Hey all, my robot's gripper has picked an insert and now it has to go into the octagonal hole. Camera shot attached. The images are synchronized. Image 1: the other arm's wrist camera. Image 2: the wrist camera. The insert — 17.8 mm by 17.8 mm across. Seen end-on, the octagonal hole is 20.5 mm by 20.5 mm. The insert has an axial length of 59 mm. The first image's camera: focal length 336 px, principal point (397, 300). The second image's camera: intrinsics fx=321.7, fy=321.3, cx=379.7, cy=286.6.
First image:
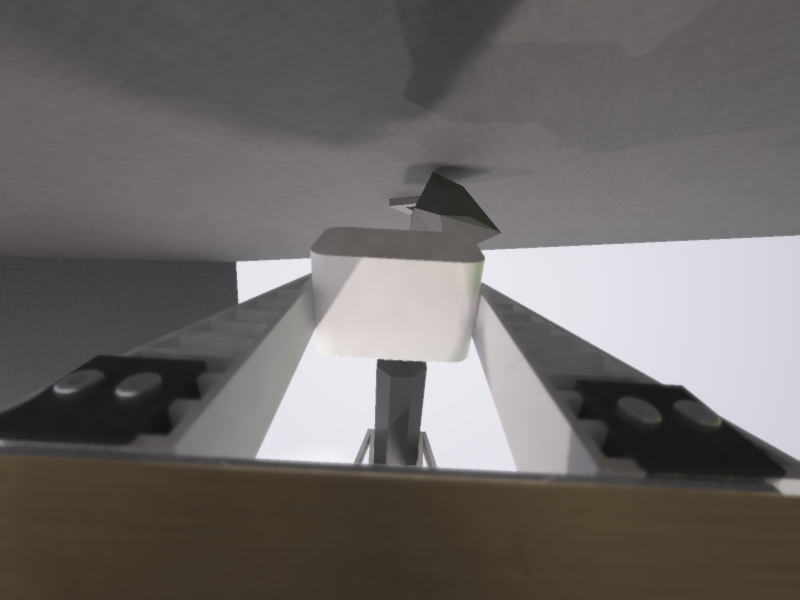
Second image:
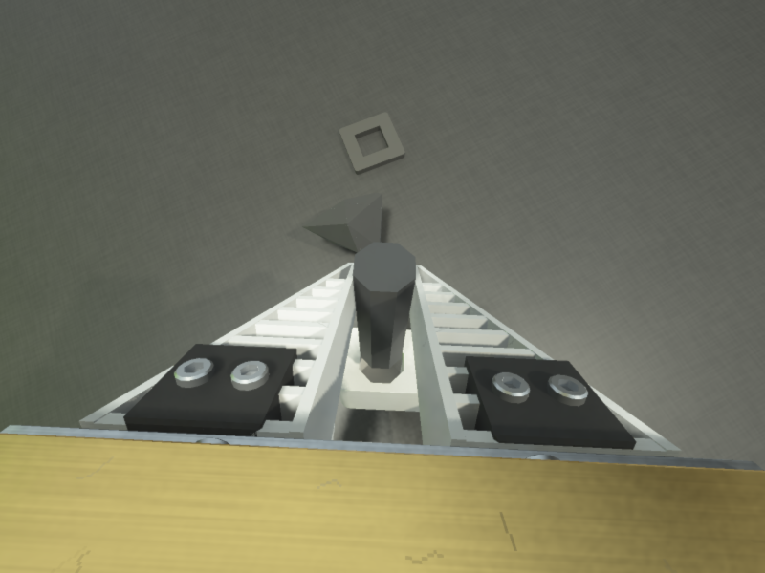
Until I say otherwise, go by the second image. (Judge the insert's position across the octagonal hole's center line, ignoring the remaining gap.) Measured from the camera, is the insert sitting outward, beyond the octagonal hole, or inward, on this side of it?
Outward

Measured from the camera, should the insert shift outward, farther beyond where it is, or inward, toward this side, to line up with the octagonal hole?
Inward
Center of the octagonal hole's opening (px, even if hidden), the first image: (402, 336)
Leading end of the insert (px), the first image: (401, 361)
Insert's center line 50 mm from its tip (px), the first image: (395, 456)
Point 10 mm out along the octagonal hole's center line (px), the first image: (400, 359)
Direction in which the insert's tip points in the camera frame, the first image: [0.05, -0.90, -0.44]
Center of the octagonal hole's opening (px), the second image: (381, 361)
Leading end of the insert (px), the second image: (381, 348)
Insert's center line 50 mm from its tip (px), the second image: (383, 283)
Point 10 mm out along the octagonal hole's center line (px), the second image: (381, 352)
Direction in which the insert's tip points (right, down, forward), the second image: [-0.02, 0.56, 0.83]
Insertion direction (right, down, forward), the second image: [-0.02, 0.56, 0.83]
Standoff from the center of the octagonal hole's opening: 11.5 mm
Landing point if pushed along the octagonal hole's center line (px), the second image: (380, 358)
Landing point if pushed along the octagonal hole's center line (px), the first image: (403, 334)
